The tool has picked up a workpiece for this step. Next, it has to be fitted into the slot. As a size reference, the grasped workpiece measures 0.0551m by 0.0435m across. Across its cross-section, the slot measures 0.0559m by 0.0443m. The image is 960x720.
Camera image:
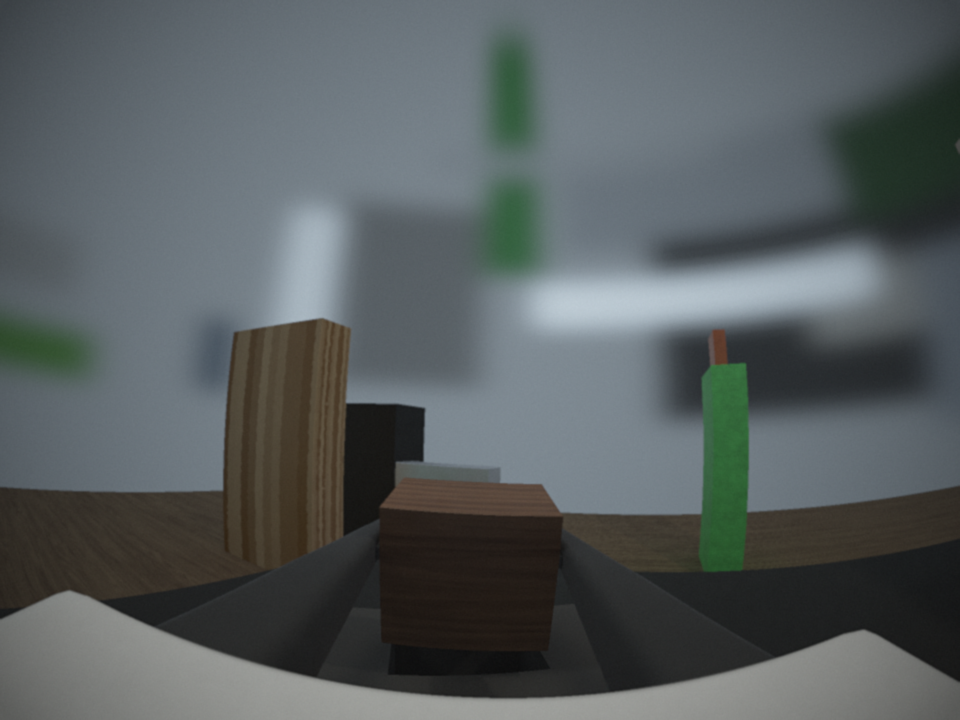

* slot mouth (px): [464, 646]
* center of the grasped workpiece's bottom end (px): [466, 618]
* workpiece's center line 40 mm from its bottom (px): [470, 521]
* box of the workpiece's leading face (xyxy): [381, 588, 548, 651]
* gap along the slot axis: 14 mm
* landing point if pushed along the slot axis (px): [465, 648]
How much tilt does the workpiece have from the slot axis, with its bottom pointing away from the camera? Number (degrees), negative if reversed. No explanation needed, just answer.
7
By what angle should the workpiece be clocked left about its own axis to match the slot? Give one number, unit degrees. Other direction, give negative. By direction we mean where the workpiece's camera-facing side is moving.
-7
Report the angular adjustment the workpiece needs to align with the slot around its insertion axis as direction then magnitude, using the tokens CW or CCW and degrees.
CCW 7
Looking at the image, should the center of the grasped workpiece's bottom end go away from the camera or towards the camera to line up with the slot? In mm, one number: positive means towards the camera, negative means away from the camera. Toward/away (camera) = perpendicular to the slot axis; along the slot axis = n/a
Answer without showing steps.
-2
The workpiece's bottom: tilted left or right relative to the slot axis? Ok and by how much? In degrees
left, 1 degree
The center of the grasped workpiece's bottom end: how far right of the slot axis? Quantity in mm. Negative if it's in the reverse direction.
1
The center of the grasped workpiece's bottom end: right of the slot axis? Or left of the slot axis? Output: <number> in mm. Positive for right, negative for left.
1
